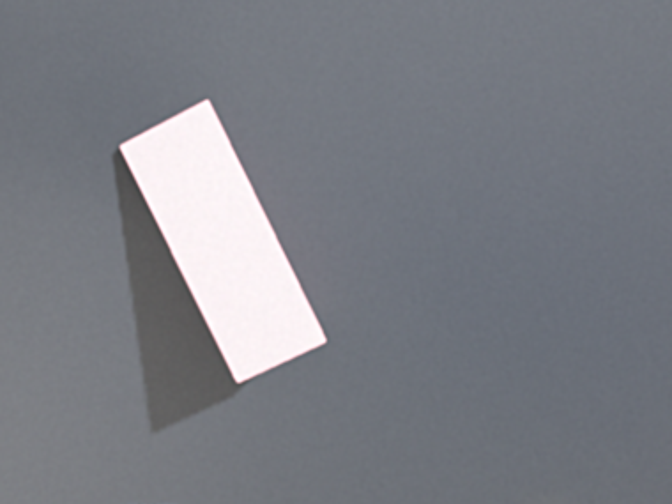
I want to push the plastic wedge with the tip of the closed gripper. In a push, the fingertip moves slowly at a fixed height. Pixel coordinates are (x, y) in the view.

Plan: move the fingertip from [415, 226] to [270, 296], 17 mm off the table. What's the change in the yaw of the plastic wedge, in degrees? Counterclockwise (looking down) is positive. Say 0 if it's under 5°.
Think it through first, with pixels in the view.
In the view, it goes mostly left.
The center of mass is at [236, 269]. Projected to the push's height, it's at [238, 274].
The push's line passes below the center of mass.
Pushing left, below the center of mass, turns it clockwise.
Answer: -16
